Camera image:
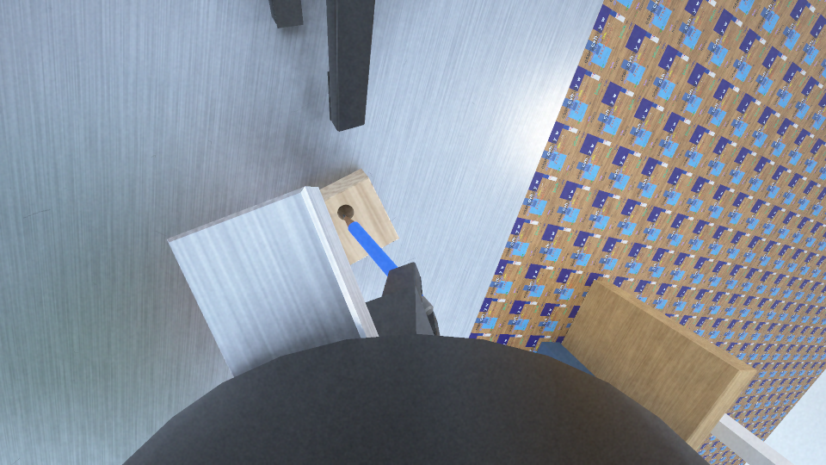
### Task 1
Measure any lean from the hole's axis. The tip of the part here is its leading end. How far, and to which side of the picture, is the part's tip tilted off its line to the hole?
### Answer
14° to the left

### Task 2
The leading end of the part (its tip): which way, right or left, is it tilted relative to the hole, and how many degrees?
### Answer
Left, 14°

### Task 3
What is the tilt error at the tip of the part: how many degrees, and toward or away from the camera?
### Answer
22° toward the camera

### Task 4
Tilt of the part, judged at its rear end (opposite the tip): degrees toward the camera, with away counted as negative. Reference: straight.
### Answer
-22°

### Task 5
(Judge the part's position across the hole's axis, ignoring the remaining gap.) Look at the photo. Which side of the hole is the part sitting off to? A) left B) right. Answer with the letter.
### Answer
A

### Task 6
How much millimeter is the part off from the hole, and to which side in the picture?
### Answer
2.2 mm to the left
